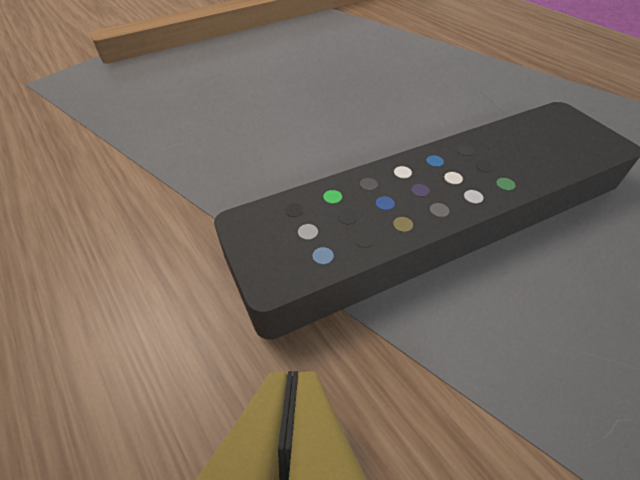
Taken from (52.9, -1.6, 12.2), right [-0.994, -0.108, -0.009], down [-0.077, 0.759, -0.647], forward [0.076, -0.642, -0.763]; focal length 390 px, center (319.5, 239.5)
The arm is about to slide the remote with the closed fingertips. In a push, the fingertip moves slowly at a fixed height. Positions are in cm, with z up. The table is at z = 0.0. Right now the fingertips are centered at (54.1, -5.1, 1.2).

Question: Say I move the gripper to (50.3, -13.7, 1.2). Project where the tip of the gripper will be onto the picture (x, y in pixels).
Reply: (415, 192)

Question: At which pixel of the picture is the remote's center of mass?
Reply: (439, 198)

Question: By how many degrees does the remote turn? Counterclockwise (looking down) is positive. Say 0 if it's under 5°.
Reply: -20

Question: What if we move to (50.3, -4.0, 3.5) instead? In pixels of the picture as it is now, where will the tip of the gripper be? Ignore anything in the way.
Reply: (459, 434)
